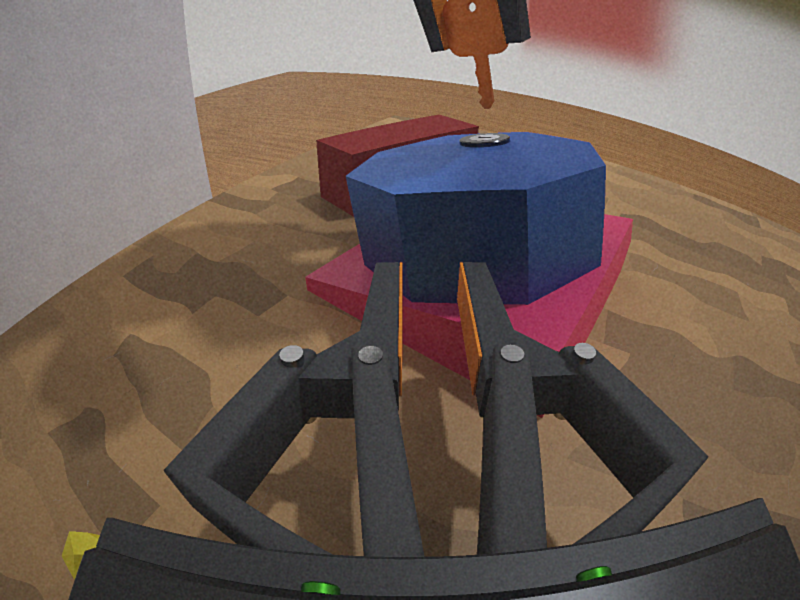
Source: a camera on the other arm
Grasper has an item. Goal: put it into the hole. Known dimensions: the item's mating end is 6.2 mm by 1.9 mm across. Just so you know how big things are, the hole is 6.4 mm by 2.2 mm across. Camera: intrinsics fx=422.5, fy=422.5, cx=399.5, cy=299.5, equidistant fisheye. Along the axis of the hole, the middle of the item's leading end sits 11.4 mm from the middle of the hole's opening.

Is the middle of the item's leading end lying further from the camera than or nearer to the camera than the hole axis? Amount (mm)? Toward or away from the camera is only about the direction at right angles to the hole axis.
Unclear from this view: probably between 2.0 mm further and 12.0 mm further. I'd look again from closer, or from another side.
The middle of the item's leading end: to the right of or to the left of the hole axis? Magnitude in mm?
2.4 mm right
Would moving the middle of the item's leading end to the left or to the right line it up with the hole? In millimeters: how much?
2.4 mm left
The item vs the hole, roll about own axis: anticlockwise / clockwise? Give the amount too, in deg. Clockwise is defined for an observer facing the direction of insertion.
Unclear from this view: probably between 22° clockwise and 9° anticlockwise. I'd look again from closer, or from another side.
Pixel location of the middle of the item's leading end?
[487, 108]
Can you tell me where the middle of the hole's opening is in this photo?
[484, 137]
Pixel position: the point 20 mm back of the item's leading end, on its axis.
[481, 61]
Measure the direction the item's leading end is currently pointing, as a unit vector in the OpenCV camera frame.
[0.18, 0.83, 0.53]
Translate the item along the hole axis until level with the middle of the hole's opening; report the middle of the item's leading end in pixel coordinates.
[490, 135]
